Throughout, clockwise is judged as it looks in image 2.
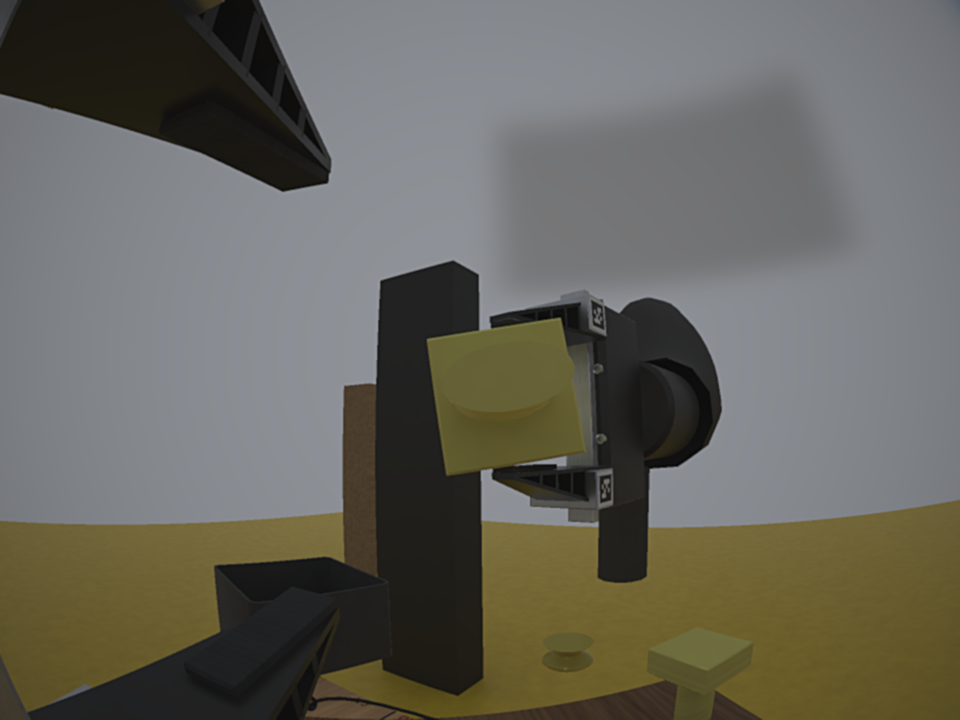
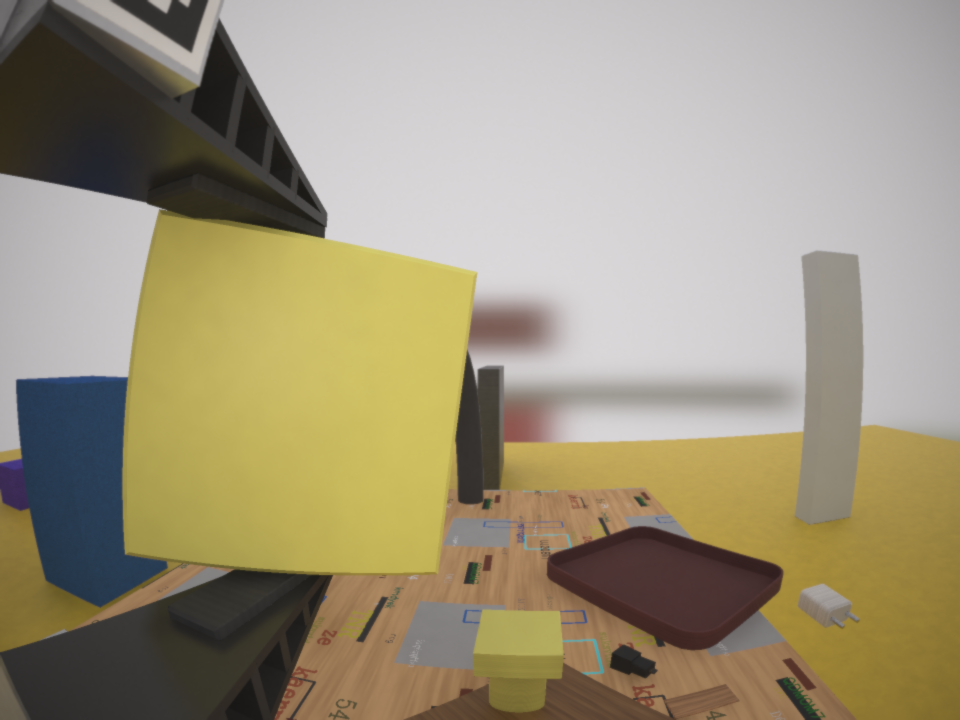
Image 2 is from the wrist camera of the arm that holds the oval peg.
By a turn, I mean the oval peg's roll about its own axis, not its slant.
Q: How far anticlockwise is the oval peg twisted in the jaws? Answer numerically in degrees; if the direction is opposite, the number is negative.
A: -8
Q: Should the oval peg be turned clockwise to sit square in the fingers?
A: No
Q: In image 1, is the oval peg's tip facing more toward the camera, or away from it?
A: Toward
